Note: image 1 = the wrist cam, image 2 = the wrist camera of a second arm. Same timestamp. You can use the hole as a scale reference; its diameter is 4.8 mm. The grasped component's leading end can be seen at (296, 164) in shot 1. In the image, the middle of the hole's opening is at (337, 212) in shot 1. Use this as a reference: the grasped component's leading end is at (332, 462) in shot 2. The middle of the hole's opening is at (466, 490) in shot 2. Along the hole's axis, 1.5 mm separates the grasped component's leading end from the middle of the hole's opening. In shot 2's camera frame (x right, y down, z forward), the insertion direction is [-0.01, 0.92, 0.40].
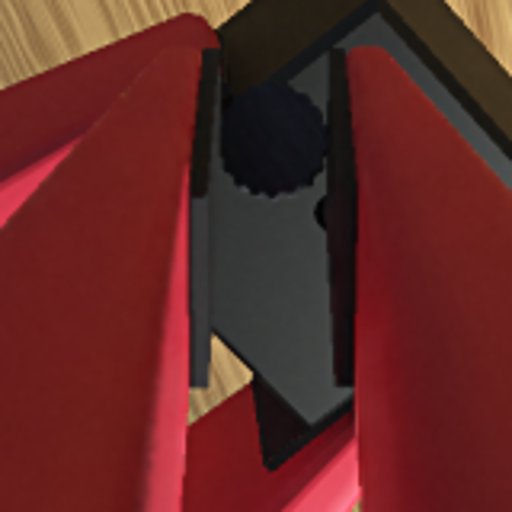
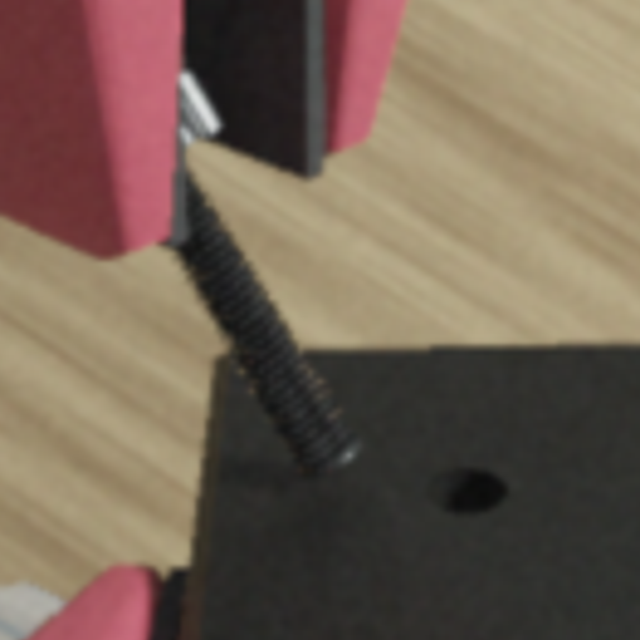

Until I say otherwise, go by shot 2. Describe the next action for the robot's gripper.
Swing the grasped component's tail end 30 degrees right and 19 degrees towards the camera, pivoting on its tip. Shift the grasped component 7.6 mm right and 0.8 mm towards the camera. Then guide it straight in.

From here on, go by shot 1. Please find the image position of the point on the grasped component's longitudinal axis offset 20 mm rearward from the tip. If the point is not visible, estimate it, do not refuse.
(275, 142)

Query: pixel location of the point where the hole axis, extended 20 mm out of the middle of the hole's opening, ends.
(346, 334)

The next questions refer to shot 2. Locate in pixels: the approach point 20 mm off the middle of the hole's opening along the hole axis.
(466, 168)

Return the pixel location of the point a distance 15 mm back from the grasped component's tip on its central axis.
(197, 235)

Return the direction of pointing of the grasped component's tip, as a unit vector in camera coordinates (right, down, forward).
[0.50, 0.86, 0.09]

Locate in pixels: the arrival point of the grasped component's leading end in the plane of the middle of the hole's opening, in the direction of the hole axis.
(333, 485)

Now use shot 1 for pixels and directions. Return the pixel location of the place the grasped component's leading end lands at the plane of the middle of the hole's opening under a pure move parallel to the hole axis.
(296, 156)
